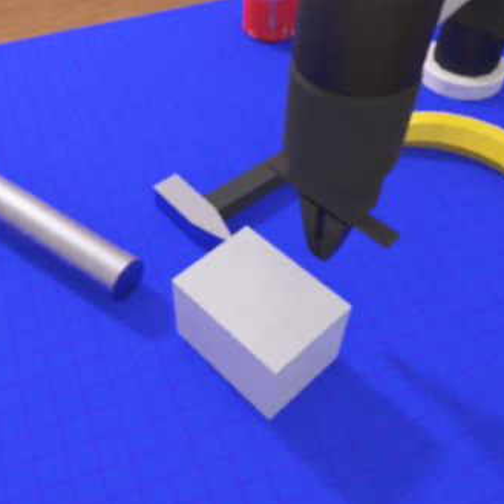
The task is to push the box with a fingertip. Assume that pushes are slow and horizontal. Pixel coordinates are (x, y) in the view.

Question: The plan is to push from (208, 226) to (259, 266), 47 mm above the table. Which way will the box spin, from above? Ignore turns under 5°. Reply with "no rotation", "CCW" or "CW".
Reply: CW
